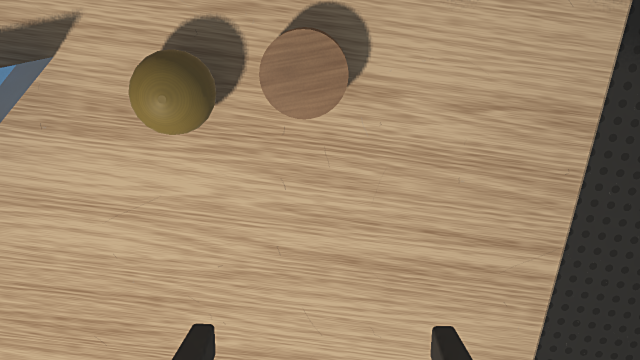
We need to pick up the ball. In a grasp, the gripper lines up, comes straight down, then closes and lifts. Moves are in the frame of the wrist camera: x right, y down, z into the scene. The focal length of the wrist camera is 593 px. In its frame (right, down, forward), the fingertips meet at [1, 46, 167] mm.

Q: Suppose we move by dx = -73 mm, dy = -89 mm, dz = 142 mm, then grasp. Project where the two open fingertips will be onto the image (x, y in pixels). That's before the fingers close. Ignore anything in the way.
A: [123, 96] and [239, 97]

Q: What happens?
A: It's held firmly, and lifts cleanly.

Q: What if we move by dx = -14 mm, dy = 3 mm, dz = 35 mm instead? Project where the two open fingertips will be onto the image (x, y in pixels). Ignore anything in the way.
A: [191, 320] and [370, 322]

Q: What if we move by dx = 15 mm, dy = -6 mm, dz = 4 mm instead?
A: [268, 317] and [480, 319]

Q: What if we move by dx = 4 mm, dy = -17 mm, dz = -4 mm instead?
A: [228, 282] and [450, 284]

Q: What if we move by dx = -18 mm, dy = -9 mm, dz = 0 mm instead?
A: [152, 310] and [368, 312]

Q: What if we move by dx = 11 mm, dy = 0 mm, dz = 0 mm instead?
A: [252, 340] and [468, 342]

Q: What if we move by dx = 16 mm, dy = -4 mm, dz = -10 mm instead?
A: [268, 335] and [497, 337]

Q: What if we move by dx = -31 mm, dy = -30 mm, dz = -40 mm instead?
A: [37, 253] and [321, 256]
